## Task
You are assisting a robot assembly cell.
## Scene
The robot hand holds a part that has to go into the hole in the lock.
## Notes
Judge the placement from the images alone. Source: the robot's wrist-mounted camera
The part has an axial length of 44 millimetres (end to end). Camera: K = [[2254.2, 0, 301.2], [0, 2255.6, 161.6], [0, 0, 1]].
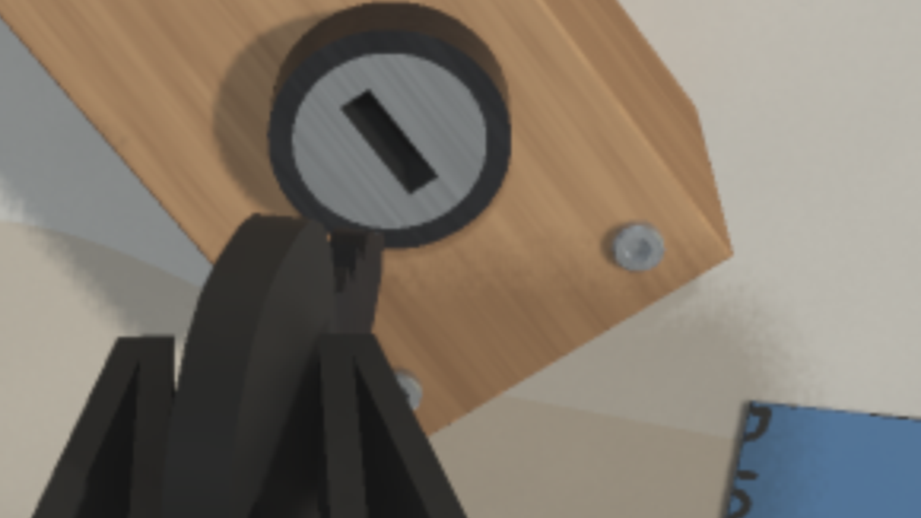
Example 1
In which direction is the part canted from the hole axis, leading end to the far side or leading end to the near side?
far side

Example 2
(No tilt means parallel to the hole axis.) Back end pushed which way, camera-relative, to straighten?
Away from the camera.

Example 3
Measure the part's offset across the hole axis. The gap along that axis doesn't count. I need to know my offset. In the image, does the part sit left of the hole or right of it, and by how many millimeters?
Left of it, 1.3 mm

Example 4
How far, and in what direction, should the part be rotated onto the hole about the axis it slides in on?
37 degrees counterclockwise

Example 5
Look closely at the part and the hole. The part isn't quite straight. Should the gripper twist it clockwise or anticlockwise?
anticlockwise

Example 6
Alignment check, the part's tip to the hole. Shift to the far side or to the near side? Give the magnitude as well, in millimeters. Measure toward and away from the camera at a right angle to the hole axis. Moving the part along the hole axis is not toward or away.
far side, 1.5 mm

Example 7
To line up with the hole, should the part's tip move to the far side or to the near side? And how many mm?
far side, 1.5 mm

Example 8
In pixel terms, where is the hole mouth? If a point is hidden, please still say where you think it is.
(389, 142)

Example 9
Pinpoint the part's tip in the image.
(366, 249)

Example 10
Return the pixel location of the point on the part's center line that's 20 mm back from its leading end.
(301, 377)

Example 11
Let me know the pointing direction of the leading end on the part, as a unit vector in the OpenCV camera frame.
[0.22, -0.34, 0.92]

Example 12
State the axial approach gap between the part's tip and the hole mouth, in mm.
19.8 mm

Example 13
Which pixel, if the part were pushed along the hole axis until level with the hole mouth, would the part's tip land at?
(373, 123)

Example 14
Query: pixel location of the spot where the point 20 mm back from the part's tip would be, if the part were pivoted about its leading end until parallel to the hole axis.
(357, 410)
